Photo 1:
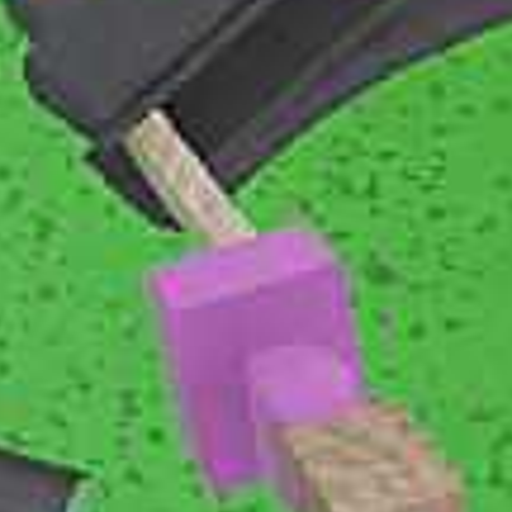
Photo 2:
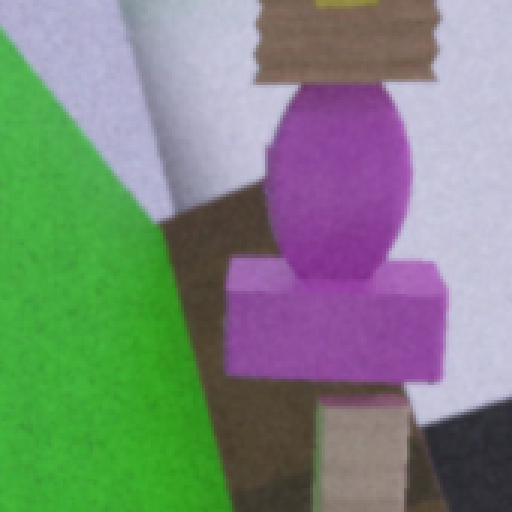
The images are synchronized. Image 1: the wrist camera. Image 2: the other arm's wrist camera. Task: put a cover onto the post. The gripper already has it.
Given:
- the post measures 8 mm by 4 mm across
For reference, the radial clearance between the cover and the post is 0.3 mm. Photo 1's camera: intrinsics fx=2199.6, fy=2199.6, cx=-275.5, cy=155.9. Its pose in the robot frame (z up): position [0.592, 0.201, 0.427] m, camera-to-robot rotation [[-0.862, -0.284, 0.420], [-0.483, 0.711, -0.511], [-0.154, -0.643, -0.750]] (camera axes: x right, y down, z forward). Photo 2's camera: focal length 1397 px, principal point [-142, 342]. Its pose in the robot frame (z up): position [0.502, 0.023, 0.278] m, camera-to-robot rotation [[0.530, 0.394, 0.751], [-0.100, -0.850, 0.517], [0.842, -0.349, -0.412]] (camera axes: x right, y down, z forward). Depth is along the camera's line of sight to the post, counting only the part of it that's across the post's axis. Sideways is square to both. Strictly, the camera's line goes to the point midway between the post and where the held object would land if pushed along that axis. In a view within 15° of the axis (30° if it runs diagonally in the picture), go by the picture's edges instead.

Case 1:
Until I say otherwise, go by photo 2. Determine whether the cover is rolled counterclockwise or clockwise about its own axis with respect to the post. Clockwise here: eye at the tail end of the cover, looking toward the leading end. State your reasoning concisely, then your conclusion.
Across its leading end, its midline runs from [226, 355] to [436, 362]
Matched to the post, that would run from [227, 359] to [433, 357]
So it's rolled about 9° clockwise
Answer: clockwise
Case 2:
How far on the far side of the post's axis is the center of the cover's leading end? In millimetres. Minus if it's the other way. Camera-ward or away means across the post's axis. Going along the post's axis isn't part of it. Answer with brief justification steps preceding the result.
Photo 2: leading end at [329, 358], post at [362, 400]
Photo 1: leading end at [243, 335], post at [254, 281]
Let g be the gap along the axis, d the offset away from photo 2's camera, and s the offset to the right in photo 2
s ≈ -3.3 mm
In photo 2 it looks 3.9 mm out along the axis: 0.96 g + 0.29 d = 3.9
In photo 1 it looks -3.7 mm across the axis (right is positive): -0.92 d + 0.4 s = -3.7
Solving: g = 3.3 mm, d = 2.6 mm
Answer: 2.6
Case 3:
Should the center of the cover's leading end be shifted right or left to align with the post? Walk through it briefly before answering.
Leading end at [329, 358], post at [362, 400]
Gap along the axis ≈ 3.3 mm
Pushed straight on, it lands at [327, 391]
Its miss has a component of 35.3 px left
Scale that way ≈ 10.85 px/mm
Offset = 35.3 / 10.85 = 3.3 mm
Answer: right
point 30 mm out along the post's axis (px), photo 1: [381, 453]
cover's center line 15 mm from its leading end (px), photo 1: [302, 420]
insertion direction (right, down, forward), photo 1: [-0.12, -0.40, 0.91]
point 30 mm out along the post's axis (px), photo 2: [378, 83]
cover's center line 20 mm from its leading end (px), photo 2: [338, 153]
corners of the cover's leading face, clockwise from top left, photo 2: [229, 335], [428, 341], [444, 385], [223, 376]
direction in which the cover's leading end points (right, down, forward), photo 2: [0.04, 0.97, 0.26]
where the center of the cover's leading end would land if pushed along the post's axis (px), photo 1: [231, 318]
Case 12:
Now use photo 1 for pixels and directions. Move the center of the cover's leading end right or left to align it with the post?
right
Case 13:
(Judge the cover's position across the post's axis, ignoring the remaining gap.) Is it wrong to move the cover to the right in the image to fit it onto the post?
No
